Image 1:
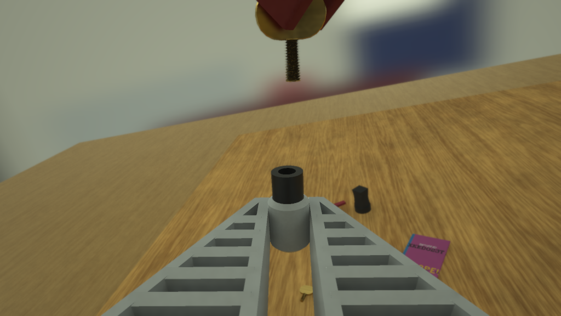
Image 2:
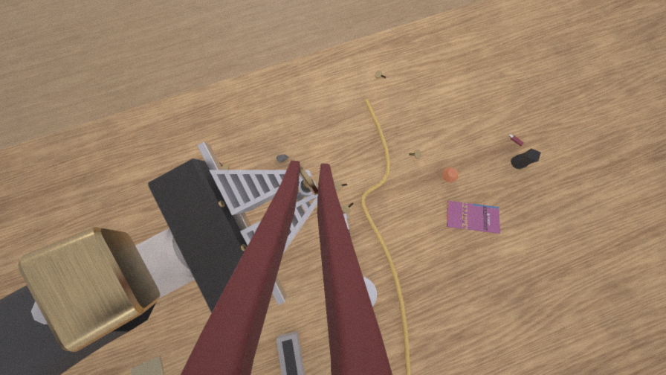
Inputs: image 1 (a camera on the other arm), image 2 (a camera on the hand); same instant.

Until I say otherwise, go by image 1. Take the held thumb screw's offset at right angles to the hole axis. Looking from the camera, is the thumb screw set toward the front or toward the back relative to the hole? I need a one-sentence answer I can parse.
It is set toward the front.

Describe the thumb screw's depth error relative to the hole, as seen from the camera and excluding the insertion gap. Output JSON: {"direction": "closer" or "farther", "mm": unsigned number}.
{"direction": "closer", "mm": 1.9}

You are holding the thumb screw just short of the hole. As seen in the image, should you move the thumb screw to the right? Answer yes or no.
No

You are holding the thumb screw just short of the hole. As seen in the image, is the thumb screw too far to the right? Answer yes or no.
Yes
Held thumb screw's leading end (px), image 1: [293, 81]
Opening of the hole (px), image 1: [287, 171]
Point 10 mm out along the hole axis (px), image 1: [285, 137]
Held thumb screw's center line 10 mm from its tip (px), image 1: [291, 39]
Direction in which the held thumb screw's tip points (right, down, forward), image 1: [0.05, 0.94, 0.33]
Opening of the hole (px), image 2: [307, 184]
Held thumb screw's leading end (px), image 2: [307, 184]
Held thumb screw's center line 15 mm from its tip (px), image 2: [307, 180]
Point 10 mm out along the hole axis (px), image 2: [307, 182]
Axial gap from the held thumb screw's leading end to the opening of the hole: 25.2 mm
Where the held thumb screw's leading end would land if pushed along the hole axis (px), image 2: [306, 189]
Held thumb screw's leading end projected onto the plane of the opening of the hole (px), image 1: [296, 173]
